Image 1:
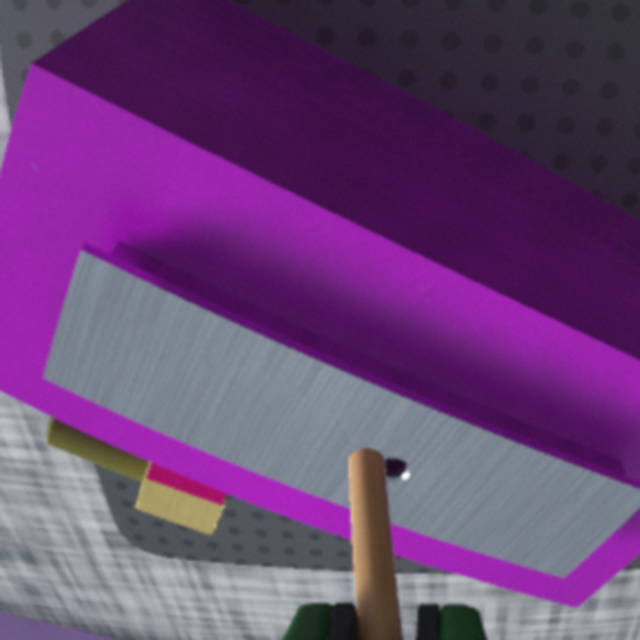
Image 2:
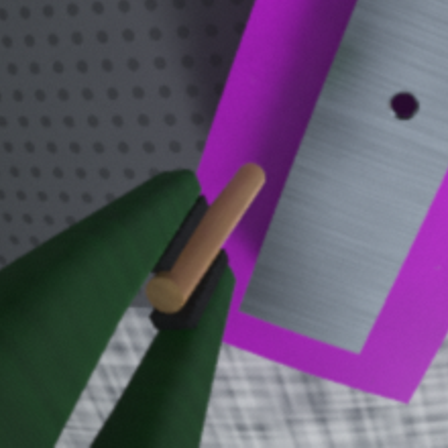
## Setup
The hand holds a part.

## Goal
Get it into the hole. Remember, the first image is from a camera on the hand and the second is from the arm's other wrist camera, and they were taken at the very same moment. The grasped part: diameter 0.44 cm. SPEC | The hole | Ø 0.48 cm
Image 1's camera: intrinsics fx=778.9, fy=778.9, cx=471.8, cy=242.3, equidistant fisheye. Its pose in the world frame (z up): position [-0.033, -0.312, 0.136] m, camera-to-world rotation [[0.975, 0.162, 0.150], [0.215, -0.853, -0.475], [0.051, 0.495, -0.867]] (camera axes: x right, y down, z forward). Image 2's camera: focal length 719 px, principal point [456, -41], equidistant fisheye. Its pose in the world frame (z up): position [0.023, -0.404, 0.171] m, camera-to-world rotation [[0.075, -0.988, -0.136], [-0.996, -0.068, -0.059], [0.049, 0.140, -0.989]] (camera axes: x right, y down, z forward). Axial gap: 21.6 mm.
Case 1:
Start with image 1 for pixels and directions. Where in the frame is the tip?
[366, 461]
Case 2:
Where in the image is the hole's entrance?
[392, 470]
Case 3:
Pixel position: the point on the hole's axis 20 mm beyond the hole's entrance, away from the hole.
[389, 568]
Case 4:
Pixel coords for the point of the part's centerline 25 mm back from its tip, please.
[380, 634]
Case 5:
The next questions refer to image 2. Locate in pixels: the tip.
[251, 176]
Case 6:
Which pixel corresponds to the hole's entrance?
[403, 105]
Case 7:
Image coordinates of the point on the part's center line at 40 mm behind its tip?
[165, 294]
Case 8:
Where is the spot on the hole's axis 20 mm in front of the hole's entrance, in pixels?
[400, 148]
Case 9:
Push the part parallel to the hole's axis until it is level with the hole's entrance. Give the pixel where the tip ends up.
[276, 127]
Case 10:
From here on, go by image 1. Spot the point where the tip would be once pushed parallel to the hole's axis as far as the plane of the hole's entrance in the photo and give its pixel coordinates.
[375, 353]
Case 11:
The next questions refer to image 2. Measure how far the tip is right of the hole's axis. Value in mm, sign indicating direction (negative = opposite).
-21
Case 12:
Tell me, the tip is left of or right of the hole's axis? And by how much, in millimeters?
Left, 21 mm
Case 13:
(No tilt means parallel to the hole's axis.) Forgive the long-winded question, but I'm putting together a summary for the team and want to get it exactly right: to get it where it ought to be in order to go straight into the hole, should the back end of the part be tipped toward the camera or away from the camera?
Away
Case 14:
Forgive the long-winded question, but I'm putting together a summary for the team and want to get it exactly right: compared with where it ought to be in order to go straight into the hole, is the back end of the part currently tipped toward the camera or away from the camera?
Toward
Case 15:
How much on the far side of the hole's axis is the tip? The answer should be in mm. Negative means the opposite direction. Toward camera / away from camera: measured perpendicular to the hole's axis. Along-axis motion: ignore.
+12
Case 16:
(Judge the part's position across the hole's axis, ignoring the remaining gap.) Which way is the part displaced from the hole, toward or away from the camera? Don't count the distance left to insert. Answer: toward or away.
away
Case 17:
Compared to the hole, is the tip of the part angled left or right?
Right.
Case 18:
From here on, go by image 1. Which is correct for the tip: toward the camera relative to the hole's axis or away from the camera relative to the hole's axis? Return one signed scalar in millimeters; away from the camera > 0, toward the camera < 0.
-24
